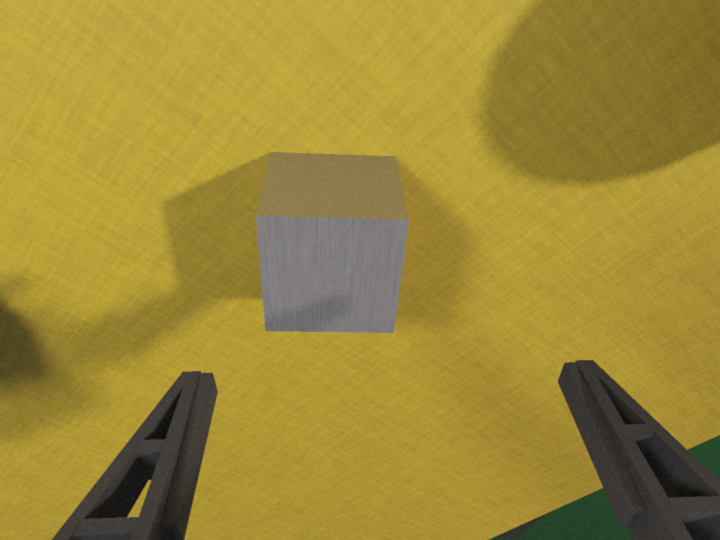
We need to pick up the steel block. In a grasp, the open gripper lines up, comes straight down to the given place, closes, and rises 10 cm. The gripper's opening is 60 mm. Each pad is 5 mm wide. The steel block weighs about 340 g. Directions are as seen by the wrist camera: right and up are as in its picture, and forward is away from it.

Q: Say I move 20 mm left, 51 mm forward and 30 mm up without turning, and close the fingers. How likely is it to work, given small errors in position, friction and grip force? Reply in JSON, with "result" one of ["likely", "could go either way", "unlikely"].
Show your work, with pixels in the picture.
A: Open fingertips: (194, 230) and (413, 226)
Their height above the table: 15 mm
Way in: clear.
The fingers overlap it by 18 mm from their tips.
Width at the pads: 34 mm
Once gripped, the pads press on it head-on.
Weight: about 340 g
Center of mass: (331, 241), 4 mm horizontally from the middle of where it's gripped
The pads can hold that.
Answer: {"result": "likely"}
